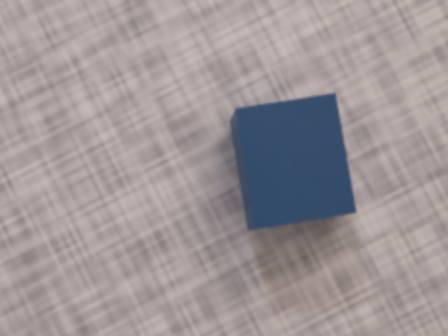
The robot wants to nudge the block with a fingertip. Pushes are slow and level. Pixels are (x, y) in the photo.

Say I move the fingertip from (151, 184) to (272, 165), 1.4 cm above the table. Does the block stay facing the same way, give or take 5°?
Yes.
